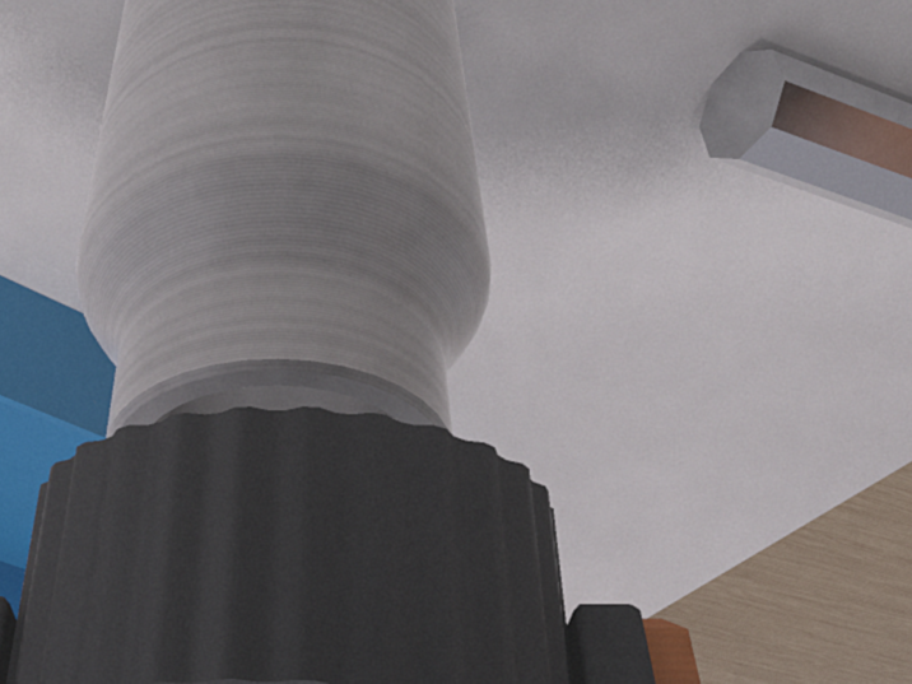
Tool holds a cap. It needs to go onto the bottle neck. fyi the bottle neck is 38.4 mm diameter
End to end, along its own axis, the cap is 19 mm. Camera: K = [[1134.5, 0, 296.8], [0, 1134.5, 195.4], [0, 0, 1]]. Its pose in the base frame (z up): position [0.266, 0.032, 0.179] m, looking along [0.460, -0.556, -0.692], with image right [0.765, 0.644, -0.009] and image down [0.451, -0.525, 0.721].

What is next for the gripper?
Swing the cap's tail end 6.9° nearer to the camera, pivoting on its leading end. Shift the cap 1.6 mm to the left and 19.8 mm further from the camera. Then slide it straight on.

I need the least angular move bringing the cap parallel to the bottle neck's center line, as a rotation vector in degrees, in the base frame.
[-6, -4, 0]

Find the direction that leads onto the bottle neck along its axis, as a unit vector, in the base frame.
[0.00, 0.00, -1.00]

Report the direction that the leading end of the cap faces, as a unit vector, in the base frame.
[-0.06, 0.10, -0.99]

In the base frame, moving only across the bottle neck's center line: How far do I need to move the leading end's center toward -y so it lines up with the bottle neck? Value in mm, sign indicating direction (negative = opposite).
+16.4

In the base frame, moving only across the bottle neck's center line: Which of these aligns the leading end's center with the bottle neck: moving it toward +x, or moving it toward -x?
+x
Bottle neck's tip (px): [279, 467]
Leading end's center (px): [295, 520]
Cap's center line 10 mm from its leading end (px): [291, 639]
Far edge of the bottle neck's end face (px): [278, 545]
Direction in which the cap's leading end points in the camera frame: [0.03, -0.80, 0.60]
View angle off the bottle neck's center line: 59.6°
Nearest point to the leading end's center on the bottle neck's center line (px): [276, 616]
